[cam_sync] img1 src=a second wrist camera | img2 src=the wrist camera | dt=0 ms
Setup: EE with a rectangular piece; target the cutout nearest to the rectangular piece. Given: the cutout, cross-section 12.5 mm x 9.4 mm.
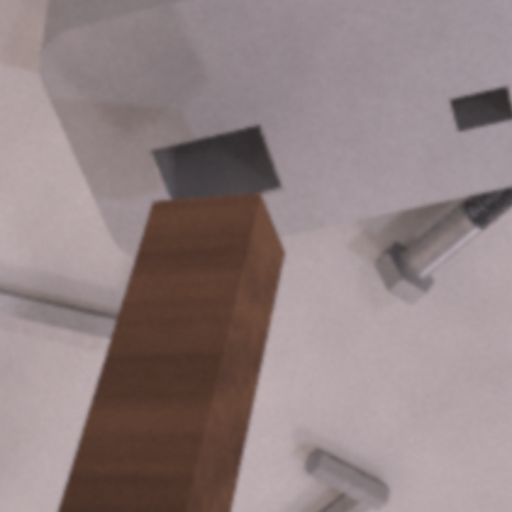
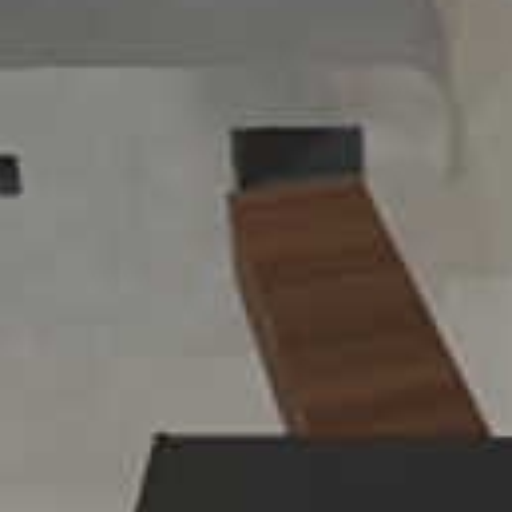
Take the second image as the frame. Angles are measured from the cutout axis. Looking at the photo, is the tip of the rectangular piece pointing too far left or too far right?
It's pointing too far left.
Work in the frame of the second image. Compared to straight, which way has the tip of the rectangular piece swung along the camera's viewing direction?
Away from the camera
